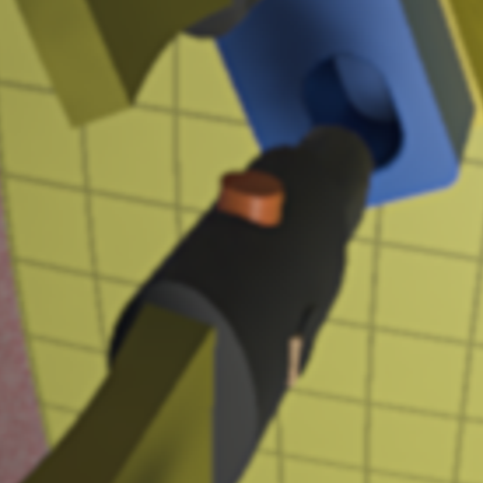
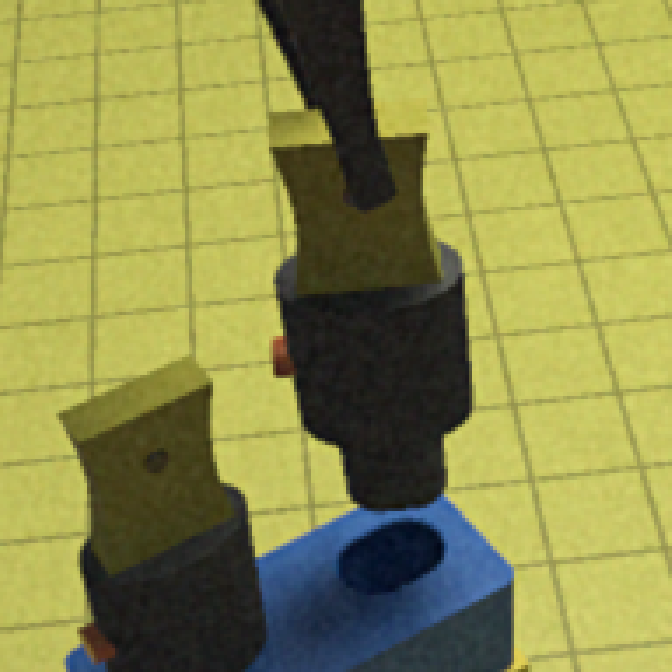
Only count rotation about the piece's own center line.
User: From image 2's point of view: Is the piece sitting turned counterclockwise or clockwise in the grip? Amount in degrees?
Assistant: 21.1 degrees clockwise
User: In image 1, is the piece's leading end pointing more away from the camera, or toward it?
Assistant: Away
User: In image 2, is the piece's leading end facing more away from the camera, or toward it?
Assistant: Away
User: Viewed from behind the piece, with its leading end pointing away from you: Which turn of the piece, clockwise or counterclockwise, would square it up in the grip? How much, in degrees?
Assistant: 21.1 degrees counterclockwise
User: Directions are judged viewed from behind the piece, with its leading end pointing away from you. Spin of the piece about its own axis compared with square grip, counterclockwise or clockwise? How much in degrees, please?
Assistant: 21.1 degrees clockwise
